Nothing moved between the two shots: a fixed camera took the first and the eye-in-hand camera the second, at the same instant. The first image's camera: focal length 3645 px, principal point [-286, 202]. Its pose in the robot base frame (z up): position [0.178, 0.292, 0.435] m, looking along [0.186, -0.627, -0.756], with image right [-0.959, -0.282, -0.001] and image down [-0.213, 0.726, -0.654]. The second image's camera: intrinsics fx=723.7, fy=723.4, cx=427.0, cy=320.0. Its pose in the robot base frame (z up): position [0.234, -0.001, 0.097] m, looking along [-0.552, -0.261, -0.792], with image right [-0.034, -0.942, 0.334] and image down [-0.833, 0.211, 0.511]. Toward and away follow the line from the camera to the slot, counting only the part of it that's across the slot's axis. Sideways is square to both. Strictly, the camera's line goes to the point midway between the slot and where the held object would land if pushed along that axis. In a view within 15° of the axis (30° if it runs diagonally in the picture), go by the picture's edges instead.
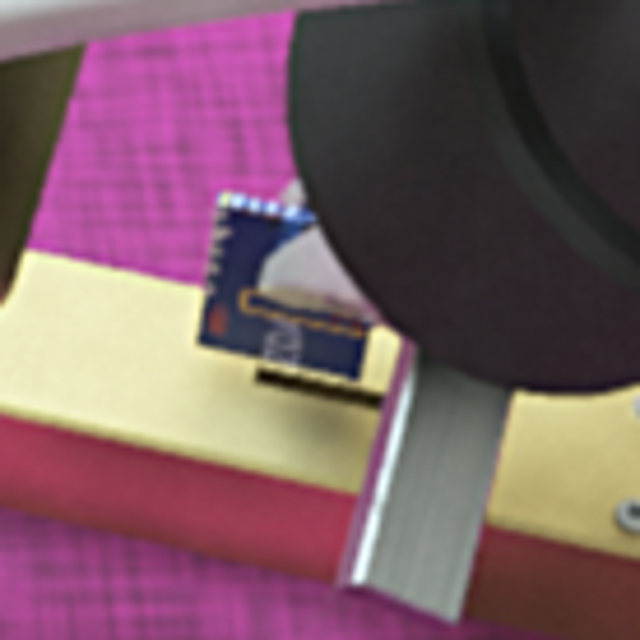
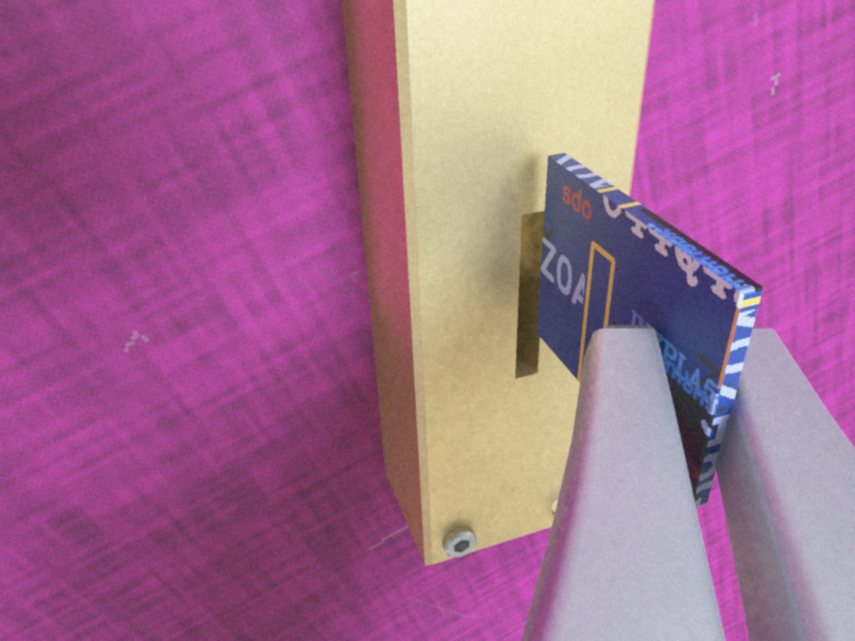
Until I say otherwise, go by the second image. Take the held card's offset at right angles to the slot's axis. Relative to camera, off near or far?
Near

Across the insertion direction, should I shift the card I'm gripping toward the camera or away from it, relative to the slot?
I should shift it away from the camera.

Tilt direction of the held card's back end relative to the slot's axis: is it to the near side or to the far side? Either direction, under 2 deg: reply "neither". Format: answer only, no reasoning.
neither

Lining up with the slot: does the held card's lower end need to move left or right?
left

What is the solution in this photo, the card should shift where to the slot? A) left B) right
A
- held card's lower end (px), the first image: [278, 360]
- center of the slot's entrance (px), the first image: [342, 393]
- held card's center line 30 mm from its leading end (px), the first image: [303, 224]
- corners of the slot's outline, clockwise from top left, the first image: [256, 364], [433, 403], [429, 422], [252, 383]
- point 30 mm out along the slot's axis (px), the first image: [370, 259]
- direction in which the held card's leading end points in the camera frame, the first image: [0.00, 0.65, 0.76]
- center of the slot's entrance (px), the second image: [530, 300]
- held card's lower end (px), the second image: [549, 249]
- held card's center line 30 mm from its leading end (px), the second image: [708, 396]
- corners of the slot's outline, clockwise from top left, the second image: [521, 214], [548, 209], [537, 373], [514, 379]
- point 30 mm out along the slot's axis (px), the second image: [664, 447]
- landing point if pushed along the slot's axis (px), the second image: [533, 234]
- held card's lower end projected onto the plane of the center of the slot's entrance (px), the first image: [274, 378]
